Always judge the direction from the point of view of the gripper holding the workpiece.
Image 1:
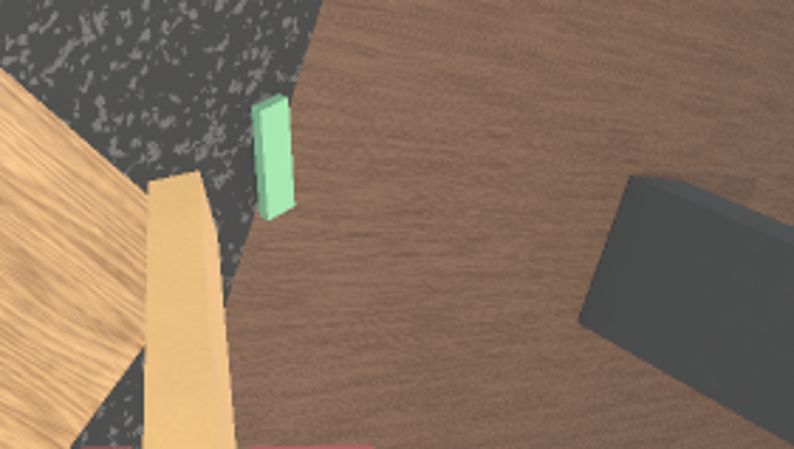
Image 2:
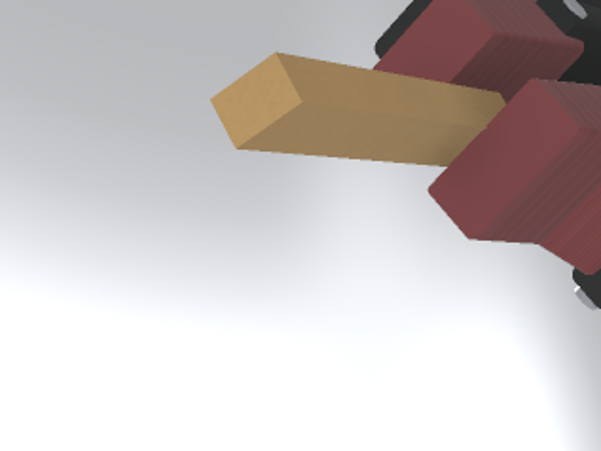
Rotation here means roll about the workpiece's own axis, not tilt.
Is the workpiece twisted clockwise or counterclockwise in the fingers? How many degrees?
counterclockwise, 12°
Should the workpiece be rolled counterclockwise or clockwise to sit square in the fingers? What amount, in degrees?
clockwise, 12°
